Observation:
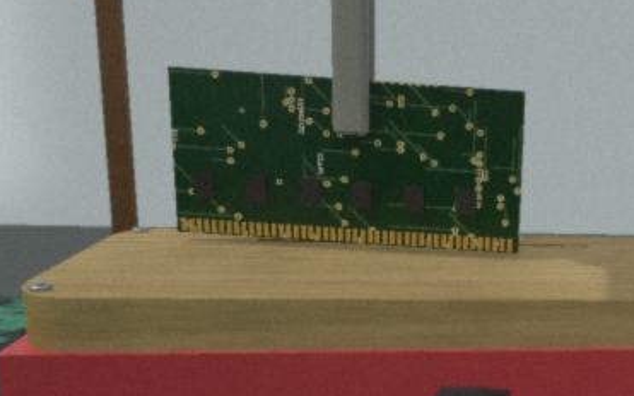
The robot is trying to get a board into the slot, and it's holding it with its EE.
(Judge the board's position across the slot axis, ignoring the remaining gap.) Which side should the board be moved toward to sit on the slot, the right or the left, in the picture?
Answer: right
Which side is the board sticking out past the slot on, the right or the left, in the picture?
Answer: left
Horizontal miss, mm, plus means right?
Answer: -21.7 mm
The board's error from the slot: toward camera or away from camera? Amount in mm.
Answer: Toward camera, 8.8 mm.
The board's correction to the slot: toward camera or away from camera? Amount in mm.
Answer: Away from camera, 8.8 mm.
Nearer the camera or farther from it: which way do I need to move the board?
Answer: Farther from it.
